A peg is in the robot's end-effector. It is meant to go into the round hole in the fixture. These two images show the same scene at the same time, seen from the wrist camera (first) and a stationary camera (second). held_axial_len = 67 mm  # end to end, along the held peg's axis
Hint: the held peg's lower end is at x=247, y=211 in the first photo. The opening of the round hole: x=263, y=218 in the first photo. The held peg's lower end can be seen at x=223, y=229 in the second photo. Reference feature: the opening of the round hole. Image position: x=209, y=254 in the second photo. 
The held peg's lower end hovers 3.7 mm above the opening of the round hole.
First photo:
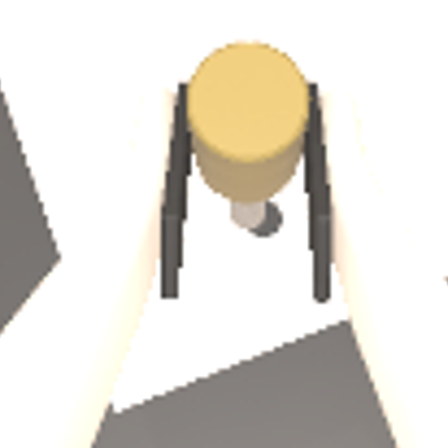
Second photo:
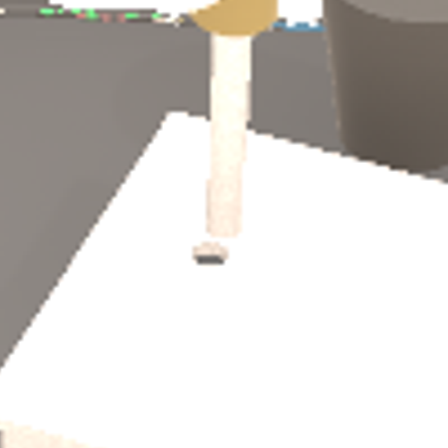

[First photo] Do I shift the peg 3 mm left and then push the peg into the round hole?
No. That move goes the wrong way. Move the peg 3 mm right. Then push it straight in.
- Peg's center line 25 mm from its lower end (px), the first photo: x=247, y=178
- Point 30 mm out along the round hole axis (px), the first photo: x=266, y=179
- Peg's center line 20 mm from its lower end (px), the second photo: x=228, y=129
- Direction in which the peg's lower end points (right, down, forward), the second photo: [-0.01, 0.76, 0.65]
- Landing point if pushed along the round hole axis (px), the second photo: x=222, y=247
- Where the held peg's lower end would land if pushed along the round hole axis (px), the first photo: x=246, y=216
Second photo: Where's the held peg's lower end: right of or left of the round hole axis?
Right
